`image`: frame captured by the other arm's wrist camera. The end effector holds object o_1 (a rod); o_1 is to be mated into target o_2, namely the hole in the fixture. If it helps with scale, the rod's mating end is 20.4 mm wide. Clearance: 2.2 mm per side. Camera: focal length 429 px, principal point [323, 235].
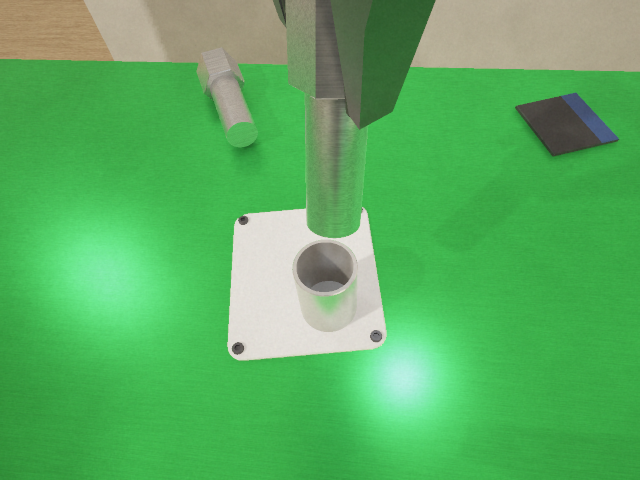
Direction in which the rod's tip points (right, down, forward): [-0.01, 0.80, 0.60]
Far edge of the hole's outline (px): [323, 242]
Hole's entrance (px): [324, 266]
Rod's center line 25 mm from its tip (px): [335, 162]
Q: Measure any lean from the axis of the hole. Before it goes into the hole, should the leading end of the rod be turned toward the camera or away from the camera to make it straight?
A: away
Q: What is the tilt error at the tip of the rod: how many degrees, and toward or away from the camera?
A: 19° toward the camera
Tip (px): [333, 221]
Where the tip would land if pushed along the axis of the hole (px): [335, 260]
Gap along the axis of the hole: 29 mm
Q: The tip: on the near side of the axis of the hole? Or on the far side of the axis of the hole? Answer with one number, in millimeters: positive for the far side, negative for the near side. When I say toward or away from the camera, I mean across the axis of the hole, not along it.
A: +2
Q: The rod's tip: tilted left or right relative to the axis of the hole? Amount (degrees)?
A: Left, 5 deg
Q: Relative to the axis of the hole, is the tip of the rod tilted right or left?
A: Left
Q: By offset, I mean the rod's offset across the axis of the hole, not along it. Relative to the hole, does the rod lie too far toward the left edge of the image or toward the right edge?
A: It lies too far toward the right edge.
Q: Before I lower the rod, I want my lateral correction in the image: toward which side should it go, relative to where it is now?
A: The left.
